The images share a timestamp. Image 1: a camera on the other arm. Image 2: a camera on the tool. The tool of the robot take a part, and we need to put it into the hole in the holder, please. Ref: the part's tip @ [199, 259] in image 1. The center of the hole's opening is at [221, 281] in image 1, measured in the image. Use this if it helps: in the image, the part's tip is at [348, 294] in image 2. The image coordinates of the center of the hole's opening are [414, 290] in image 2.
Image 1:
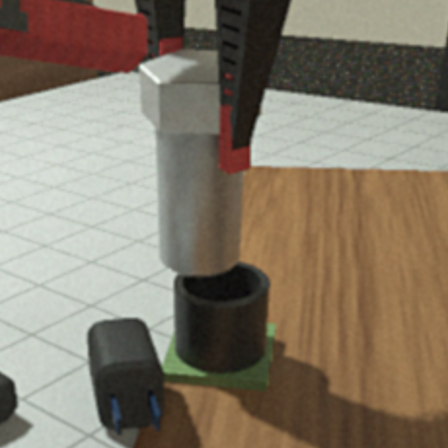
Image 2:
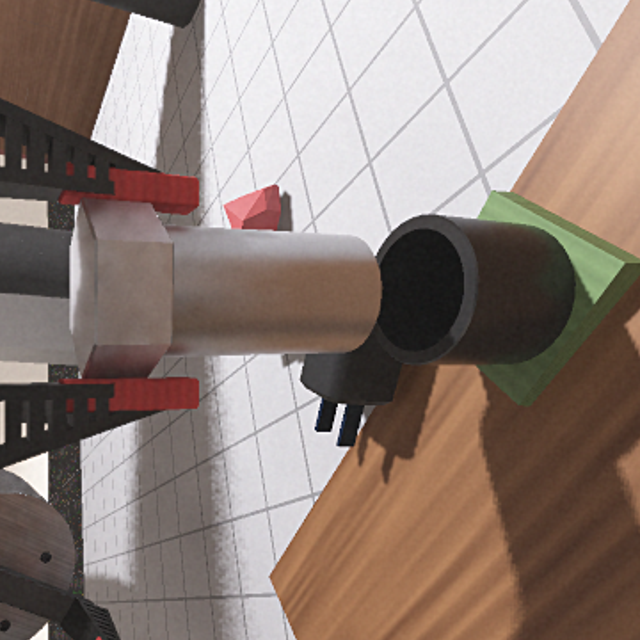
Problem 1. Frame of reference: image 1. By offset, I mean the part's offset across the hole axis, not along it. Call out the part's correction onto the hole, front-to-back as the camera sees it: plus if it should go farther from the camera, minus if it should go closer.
+5 mm

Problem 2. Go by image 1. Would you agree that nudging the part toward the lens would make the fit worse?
Yes

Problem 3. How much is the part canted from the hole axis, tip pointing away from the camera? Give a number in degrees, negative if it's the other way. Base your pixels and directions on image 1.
1

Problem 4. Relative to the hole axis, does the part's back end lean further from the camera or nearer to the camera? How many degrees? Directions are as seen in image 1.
nearer, 1°
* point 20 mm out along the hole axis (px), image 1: [222, 231]
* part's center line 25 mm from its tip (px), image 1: [199, 193]
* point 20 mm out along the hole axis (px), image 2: [343, 287]
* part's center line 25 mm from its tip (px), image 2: [258, 293]
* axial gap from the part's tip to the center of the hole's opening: 12 mm
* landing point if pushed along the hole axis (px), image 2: [387, 296]
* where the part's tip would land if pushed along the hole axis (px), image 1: [199, 288]

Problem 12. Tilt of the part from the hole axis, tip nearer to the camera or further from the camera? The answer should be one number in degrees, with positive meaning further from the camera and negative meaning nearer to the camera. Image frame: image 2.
0
